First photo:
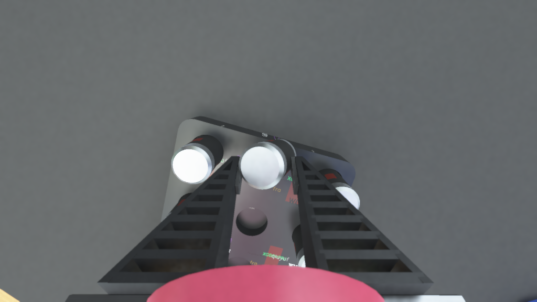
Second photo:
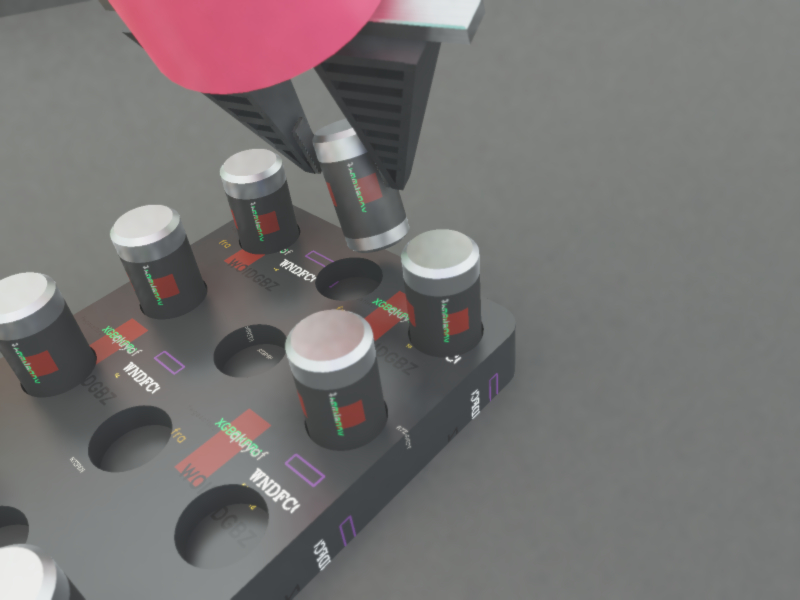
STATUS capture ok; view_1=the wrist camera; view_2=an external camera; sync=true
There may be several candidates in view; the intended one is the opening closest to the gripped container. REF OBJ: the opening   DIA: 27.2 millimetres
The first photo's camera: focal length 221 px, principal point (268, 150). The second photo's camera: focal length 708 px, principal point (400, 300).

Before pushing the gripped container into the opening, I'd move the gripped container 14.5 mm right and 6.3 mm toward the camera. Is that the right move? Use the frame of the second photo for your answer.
Not yet. That move goes the wrong way. Tilt the gripped container's back end 8 deg right and 15 deg toward the camera, pivoting on its leading end. Move the gripped container 14.5 mm left and 6.3 mm toward the camera. Then push it straight in.
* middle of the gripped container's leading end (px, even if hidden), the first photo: (279, 155)
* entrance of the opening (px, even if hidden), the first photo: (267, 168)
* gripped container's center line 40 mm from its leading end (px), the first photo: (263, 164)
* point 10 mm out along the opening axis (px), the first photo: (267, 172)
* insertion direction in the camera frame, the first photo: [0.00, -0.24, 0.97]
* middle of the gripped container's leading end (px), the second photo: (379, 240)
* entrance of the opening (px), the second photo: (348, 278)
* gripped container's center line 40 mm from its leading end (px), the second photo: (349, 143)
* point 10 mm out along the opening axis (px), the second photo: (345, 258)
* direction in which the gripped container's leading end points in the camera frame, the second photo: [0.27, 0.86, 0.43]
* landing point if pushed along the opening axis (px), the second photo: (383, 263)
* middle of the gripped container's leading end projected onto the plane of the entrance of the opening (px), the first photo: (278, 152)
